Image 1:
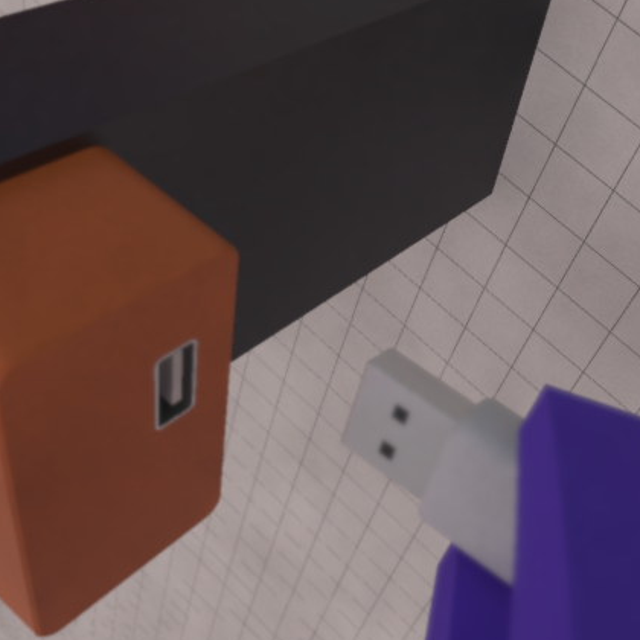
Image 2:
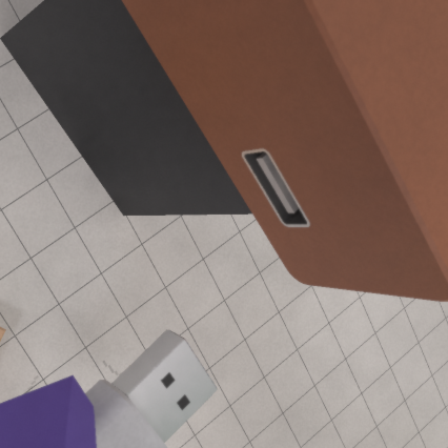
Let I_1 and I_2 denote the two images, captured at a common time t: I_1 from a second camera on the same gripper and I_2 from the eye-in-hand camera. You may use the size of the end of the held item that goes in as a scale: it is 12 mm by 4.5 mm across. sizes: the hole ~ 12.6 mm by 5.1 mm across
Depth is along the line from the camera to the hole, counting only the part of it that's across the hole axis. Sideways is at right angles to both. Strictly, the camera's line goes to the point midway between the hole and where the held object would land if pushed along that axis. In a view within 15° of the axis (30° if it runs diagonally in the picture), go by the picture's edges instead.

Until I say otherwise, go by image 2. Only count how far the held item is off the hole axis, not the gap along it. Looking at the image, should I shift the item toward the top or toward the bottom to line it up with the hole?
Shift it toward the top of the image.

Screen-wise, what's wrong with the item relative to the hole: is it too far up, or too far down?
It's too far down on the screen.

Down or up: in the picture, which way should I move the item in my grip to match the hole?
up

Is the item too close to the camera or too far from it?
Too far

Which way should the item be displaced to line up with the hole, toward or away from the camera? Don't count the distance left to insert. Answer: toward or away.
toward

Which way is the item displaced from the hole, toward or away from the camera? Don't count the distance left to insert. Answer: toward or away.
away

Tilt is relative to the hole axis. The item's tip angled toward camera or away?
toward

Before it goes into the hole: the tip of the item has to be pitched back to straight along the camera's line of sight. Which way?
Away from the lens

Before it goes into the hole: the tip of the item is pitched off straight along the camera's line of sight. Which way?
Toward the lens
